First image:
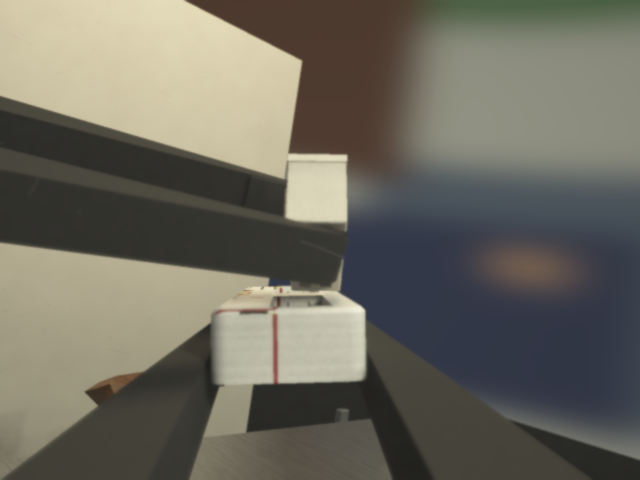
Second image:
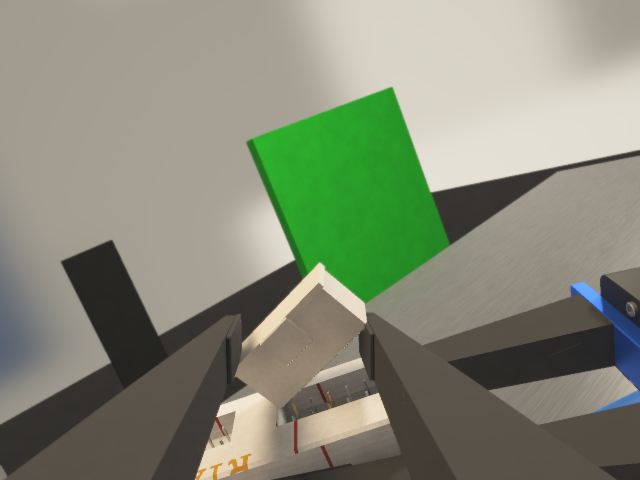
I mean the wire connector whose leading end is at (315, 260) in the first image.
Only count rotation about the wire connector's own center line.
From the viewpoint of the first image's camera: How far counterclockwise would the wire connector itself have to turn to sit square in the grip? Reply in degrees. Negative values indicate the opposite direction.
-5
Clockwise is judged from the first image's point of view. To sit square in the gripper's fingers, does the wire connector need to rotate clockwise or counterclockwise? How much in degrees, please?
Clockwise, 5°
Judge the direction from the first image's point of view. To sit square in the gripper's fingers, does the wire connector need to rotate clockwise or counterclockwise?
Clockwise
